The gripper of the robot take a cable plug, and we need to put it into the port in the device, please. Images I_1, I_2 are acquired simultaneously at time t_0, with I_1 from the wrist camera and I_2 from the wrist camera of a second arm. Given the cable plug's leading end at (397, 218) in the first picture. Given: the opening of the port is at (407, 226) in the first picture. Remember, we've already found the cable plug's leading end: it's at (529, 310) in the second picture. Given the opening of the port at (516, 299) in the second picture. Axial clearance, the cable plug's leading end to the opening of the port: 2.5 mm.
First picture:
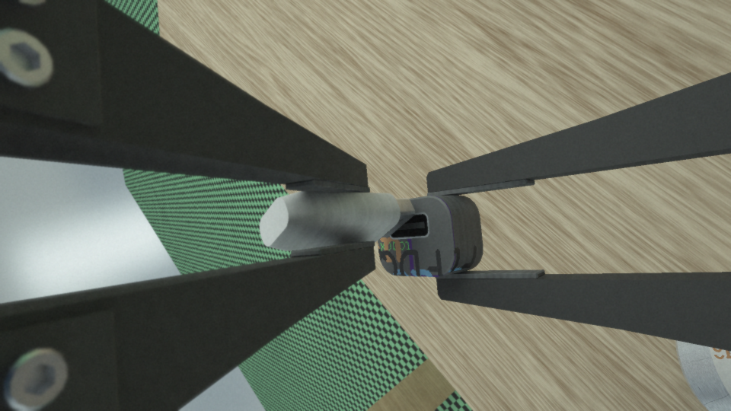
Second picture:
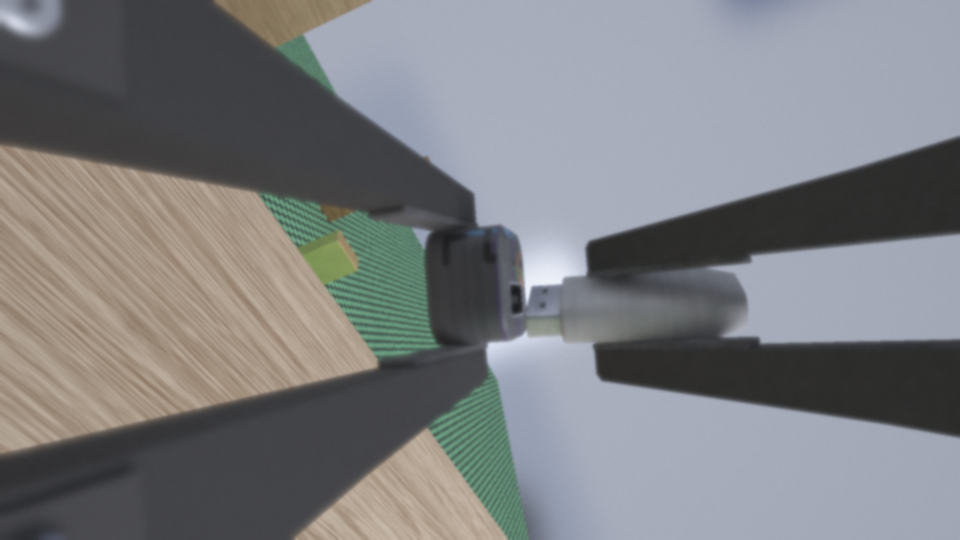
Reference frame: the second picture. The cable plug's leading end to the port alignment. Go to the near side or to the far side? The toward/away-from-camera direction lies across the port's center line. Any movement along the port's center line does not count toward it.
Near side

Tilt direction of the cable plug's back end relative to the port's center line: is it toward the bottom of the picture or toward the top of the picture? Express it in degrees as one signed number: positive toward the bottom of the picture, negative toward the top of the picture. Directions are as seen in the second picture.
1

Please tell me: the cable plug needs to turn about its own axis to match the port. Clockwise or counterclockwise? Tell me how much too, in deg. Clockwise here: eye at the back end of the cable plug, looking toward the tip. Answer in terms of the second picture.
27 degrees clockwise

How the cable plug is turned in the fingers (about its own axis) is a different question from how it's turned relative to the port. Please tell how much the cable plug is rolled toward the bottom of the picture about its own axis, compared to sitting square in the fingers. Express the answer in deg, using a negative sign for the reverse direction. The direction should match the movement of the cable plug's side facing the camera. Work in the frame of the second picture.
27
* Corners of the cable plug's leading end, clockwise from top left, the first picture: (379, 222), (408, 196), (416, 213), (386, 238)
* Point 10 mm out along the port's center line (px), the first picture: (386, 228)
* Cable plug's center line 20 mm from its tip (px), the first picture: (350, 219)
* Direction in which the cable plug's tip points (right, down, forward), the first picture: [0.74, -0.01, 0.67]
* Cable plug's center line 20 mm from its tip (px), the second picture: (617, 306)
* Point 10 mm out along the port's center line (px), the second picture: (559, 295)
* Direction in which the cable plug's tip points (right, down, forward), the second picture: [-0.97, 0.06, 0.22]
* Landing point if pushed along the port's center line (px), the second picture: (519, 311)
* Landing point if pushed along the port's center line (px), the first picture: (402, 218)
